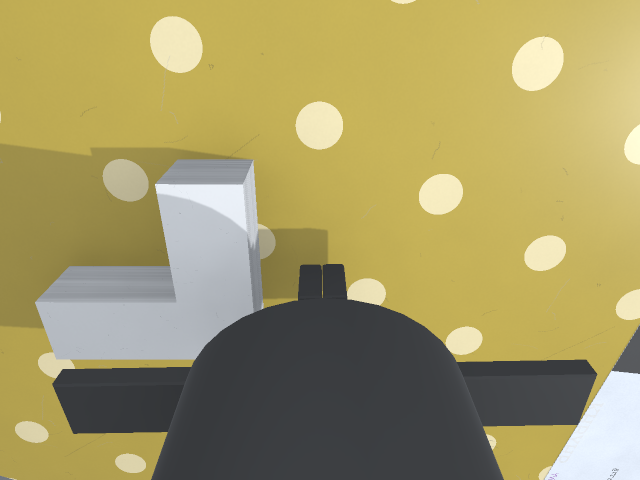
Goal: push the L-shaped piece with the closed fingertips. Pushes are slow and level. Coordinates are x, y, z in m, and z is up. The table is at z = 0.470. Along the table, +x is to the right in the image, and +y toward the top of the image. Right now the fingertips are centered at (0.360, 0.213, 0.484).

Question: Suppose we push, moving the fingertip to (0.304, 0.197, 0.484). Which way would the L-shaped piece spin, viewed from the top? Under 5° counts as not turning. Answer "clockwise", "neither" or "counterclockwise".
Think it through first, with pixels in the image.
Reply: The push goes from (322, 295) to (168, 331).
In the image, it goes mostly left.
The center of mass is at (179, 283). Projected to the push's height, it's at (177, 287).
The push's line passes below the center of mass.
Pushing left, below the center of mass, turns it clockwise.
Answer: clockwise
